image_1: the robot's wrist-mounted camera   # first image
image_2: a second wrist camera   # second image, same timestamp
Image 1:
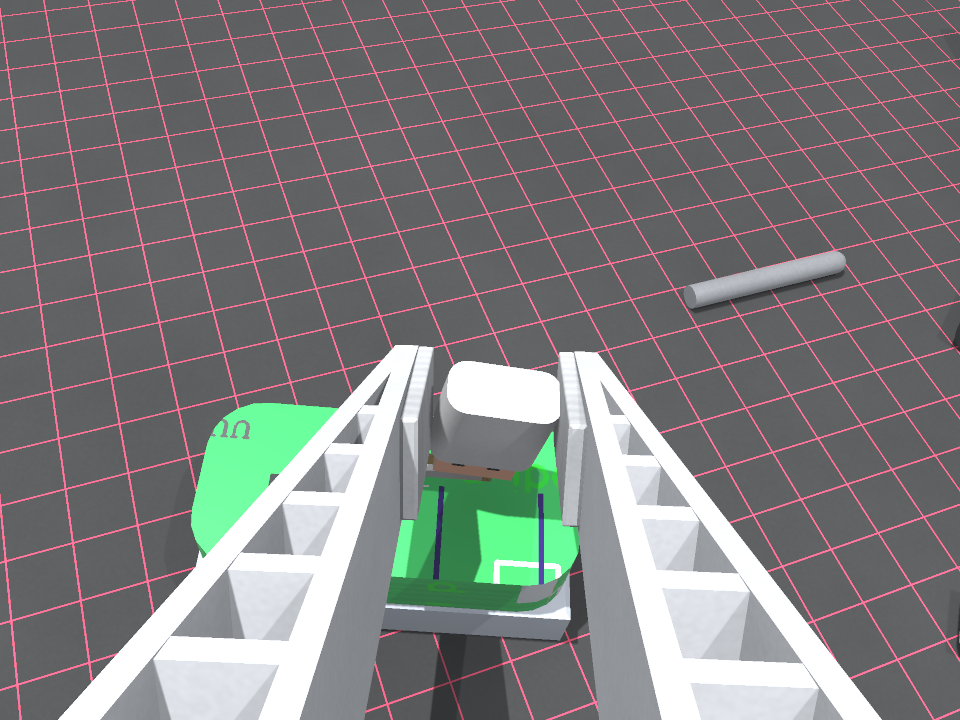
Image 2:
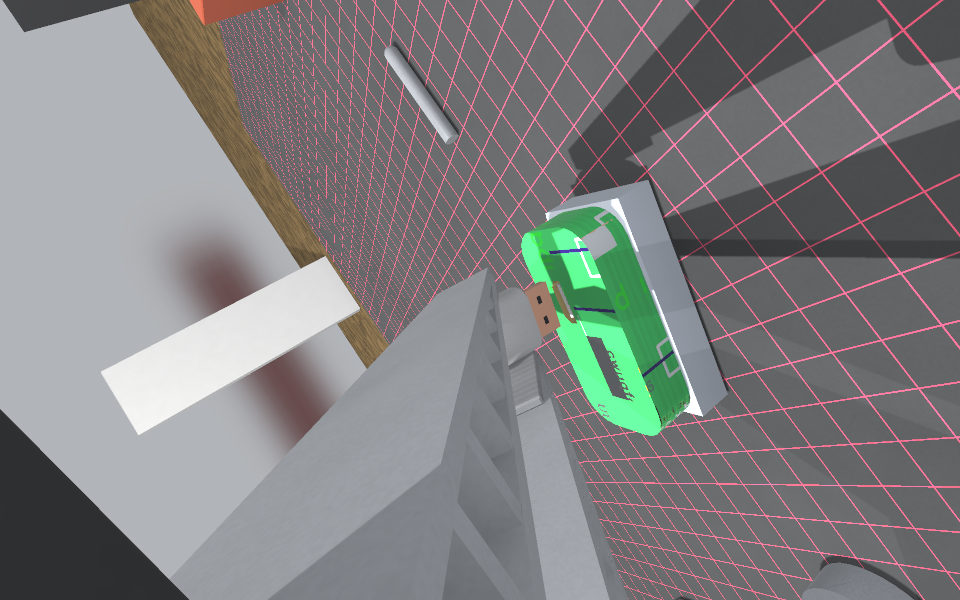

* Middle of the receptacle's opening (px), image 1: (453, 467)
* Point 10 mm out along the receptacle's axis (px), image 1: (457, 439)
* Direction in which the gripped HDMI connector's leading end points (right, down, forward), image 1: [-0.19, 0.50, 0.85]
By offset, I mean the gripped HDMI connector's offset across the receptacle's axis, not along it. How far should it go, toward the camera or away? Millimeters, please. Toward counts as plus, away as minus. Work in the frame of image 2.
-3.4 mm
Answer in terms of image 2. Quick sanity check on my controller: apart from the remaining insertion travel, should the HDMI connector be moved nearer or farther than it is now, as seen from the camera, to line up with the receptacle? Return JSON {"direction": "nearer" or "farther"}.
{"direction": "farther"}
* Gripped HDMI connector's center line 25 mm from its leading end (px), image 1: (502, 399)
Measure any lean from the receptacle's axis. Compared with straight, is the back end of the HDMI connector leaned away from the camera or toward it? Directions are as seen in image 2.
Toward the camera
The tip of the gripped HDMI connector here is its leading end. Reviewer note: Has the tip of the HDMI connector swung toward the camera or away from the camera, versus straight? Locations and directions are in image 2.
The tip has swung 6° away from the camera.
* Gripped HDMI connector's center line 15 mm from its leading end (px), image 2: (509, 325)
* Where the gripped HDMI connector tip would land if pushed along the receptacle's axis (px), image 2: (564, 293)
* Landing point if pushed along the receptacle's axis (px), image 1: (469, 480)
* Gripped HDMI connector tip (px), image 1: (472, 464)
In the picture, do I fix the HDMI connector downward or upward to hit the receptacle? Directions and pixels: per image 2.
Fix it downward in the picture.
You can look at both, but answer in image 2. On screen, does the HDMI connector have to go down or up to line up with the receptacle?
Down
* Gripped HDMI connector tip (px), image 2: (548, 303)
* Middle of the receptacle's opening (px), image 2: (563, 302)
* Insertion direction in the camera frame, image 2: [0.78, -0.50, 0.38]
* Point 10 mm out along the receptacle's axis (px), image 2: (538, 319)
